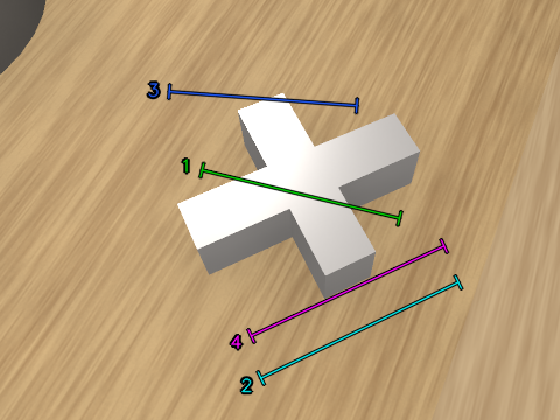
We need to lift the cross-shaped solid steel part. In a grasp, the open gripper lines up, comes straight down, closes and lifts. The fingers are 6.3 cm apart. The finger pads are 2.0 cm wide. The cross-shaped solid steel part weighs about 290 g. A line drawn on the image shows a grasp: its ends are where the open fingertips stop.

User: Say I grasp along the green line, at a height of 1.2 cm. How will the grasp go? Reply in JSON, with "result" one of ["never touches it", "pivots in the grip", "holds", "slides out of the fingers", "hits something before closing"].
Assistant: {"result": "holds"}
